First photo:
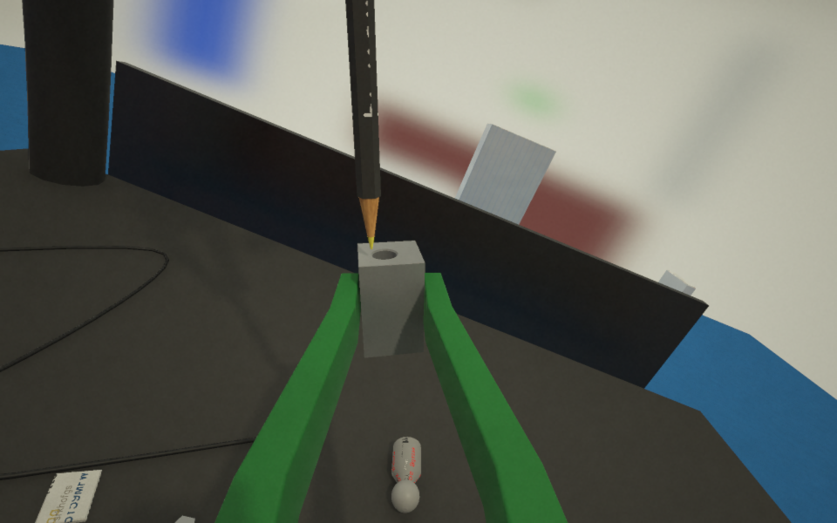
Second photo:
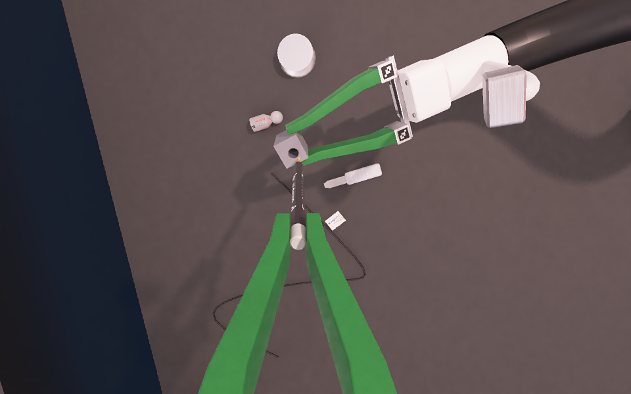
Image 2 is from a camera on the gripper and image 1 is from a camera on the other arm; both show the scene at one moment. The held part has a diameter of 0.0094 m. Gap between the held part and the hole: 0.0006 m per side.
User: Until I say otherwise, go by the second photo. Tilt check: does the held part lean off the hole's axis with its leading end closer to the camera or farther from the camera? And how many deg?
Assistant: 0 degrees

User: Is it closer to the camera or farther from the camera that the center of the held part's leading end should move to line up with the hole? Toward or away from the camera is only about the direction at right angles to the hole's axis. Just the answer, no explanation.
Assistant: Closer

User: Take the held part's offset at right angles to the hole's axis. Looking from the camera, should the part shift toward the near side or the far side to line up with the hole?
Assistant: Near side
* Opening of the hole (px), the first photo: [384, 254]
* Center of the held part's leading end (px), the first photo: [371, 248]
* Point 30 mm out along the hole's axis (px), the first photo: [382, 185]
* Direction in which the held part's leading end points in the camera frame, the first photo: [-0.01, 0.91, 0.41]
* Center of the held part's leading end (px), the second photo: [298, 158]
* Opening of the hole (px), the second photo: [293, 153]
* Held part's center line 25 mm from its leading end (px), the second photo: [298, 166]
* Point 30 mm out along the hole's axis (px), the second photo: [292, 163]
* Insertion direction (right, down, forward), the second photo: [-0.05, -0.44, 0.90]
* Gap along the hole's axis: 4 mm
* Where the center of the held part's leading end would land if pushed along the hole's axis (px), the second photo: [298, 156]
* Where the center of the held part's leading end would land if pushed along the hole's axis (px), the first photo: [371, 257]

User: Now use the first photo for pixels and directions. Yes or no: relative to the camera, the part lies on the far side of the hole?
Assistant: No

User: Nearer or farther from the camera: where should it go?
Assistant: farther
